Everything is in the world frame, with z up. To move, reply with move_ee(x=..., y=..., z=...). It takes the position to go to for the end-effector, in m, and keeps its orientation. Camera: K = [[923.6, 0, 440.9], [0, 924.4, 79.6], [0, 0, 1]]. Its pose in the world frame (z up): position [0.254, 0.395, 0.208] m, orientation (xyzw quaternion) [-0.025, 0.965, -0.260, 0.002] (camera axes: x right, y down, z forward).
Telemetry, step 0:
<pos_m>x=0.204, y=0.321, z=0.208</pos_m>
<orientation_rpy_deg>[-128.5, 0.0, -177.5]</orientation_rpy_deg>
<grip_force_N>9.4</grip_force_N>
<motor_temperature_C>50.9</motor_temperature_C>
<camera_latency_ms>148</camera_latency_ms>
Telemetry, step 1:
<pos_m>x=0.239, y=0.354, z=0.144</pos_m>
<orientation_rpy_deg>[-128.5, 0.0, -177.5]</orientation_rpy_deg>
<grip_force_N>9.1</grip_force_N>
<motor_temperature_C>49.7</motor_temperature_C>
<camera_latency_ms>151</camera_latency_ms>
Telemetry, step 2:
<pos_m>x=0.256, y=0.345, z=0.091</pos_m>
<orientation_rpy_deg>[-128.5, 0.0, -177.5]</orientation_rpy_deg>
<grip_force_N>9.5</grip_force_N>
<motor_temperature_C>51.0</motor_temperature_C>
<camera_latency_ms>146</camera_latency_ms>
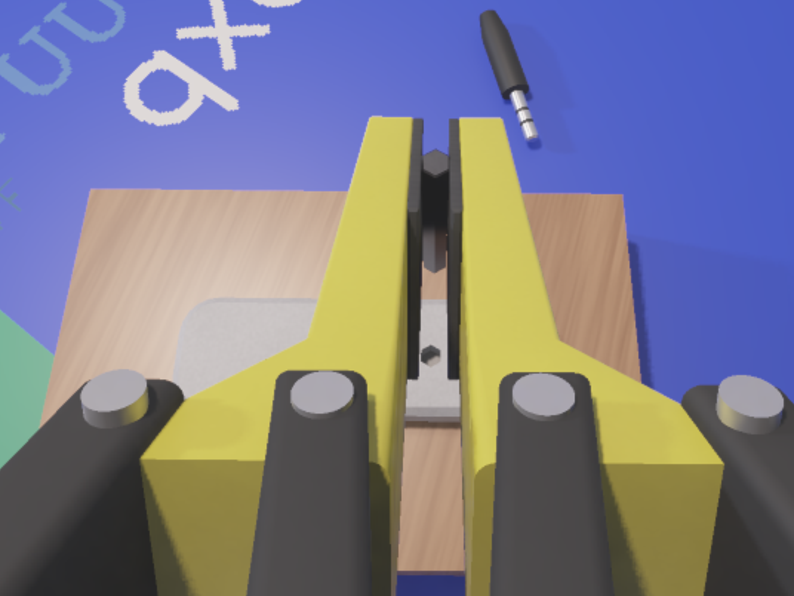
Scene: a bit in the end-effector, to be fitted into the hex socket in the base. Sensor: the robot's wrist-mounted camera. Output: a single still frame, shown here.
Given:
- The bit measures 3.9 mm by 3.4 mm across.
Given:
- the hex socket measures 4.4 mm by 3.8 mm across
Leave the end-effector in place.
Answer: move_ee(x=0.256, y=0.345, z=0.091)

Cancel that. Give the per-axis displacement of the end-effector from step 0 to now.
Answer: x=0.052, y=0.024, z=-0.117

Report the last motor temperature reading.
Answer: 51.0 C

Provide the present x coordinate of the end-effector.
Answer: 0.256

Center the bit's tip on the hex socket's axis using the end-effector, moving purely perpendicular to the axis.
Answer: move_ee(x=0.256, y=0.348, z=0.091)
